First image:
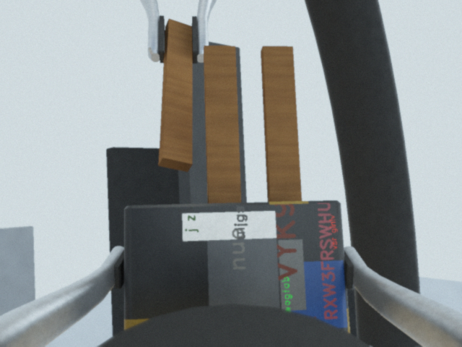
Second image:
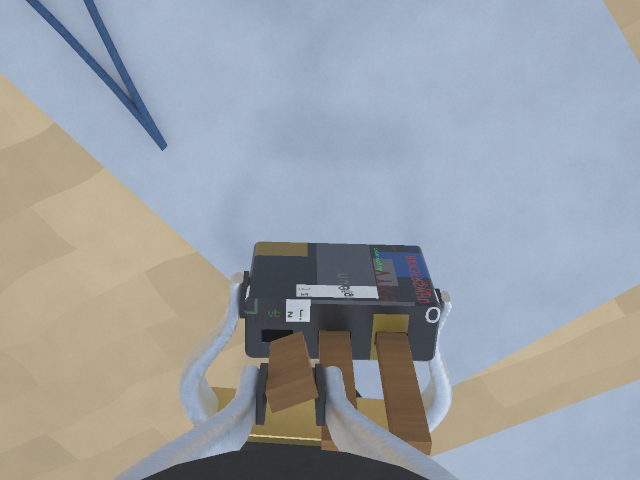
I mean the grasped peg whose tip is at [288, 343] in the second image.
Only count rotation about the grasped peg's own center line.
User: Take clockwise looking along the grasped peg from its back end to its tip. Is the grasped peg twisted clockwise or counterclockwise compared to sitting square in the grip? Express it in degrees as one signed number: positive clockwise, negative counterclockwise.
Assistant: -20
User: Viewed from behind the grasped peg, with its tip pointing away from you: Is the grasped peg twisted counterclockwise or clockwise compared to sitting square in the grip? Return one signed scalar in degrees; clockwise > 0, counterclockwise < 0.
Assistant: -20
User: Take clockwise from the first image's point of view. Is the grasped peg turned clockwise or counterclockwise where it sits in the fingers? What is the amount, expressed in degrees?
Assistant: clockwise, 20°
